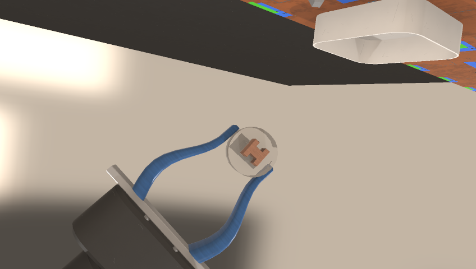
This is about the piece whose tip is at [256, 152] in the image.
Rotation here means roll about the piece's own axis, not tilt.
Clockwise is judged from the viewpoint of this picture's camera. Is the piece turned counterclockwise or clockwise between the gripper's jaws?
counterclockwise

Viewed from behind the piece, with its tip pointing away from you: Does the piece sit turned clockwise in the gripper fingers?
yes

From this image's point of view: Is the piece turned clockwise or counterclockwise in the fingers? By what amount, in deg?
7 degrees counterclockwise

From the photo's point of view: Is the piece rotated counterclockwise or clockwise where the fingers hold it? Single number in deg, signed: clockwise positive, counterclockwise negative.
-7
